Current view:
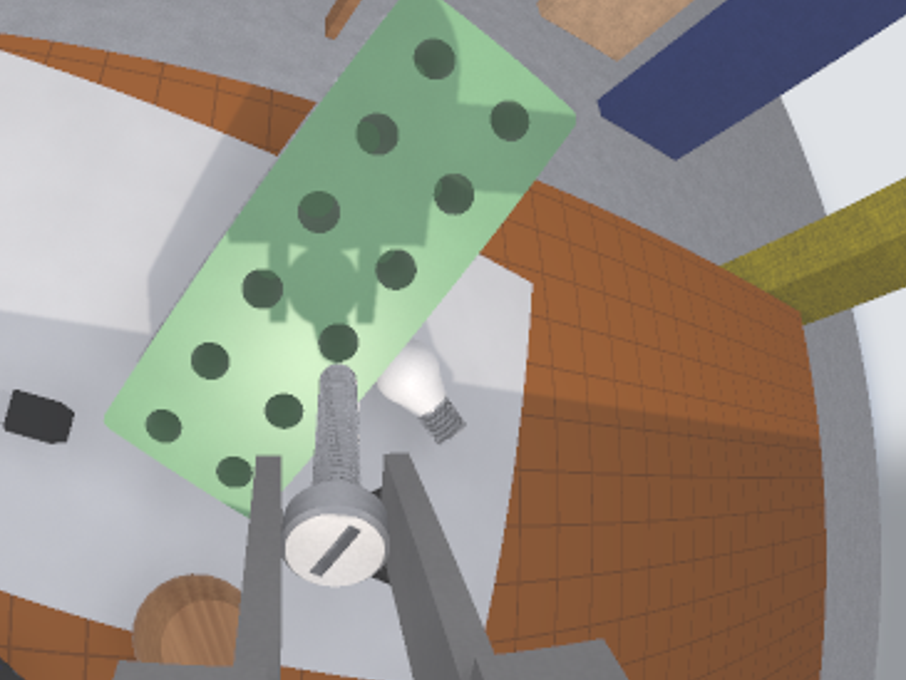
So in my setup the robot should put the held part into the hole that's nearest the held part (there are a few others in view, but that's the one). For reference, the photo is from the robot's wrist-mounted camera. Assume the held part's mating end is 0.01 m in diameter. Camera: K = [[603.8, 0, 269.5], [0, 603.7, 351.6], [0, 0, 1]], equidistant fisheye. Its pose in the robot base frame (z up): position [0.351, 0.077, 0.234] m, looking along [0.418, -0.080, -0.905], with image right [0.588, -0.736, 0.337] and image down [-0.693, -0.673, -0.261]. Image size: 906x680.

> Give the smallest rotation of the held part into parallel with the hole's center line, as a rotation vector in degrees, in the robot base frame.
[-1, 6, 0]

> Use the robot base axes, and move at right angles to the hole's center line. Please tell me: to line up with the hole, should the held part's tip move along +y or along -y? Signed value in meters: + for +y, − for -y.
0.0035

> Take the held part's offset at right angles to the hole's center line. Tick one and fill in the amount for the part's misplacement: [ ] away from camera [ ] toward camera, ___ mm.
Away from camera, 5.7 mm

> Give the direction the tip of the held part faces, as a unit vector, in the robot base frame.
[0.72, 0.12, -0.68]

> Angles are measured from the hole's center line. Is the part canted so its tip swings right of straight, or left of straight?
Right

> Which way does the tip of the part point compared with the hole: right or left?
Right

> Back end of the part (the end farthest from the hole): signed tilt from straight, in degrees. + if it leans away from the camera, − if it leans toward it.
4.5°

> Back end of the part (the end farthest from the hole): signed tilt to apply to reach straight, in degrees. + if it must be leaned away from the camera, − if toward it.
-4.5°

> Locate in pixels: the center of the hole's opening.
(338, 343)

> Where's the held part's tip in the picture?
(338, 379)

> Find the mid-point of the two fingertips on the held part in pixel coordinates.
(332, 497)

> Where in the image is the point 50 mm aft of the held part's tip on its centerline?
(336, 494)

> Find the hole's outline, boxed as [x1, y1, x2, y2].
[318, 323, 358, 362]

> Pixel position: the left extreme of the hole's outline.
(318, 345)

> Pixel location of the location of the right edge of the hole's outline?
(358, 340)

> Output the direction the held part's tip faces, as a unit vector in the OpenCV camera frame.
[0.11, -0.40, 0.91]

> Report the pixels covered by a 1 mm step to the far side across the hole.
3.4

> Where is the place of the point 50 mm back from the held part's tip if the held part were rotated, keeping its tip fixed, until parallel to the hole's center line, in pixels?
(350, 476)
